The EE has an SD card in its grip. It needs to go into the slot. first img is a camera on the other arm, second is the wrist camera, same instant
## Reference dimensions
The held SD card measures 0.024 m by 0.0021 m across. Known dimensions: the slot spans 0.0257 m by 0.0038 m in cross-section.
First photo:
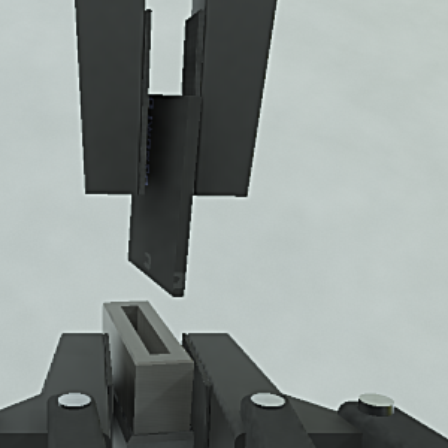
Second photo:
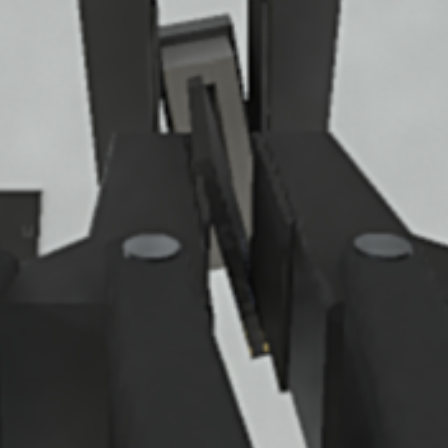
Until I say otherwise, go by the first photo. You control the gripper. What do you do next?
Roll the SD card 6° clockwise, as seen from its rear end. Move the SD card 1.4 mm to the left and 5.4 mm further from the camera. Then push it straight in.
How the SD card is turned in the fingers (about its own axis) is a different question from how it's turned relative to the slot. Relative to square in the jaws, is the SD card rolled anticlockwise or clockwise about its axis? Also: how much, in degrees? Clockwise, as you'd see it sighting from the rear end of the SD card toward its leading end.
16° anticlockwise
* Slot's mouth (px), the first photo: [143, 327]
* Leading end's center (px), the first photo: [153, 277]
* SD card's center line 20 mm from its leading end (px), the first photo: [161, 166]
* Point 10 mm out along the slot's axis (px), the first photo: [145, 278]
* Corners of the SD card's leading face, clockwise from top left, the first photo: [127, 260], [137, 260], [184, 297], [172, 297]
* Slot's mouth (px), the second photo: [217, 167]
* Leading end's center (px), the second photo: [217, 158]
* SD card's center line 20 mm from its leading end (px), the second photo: [226, 217]
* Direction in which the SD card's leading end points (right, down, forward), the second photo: [0.01, -0.24, 0.97]
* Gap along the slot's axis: 12.0 mm
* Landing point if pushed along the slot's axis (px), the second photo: [211, 131]
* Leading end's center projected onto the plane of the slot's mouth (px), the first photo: [150, 338]
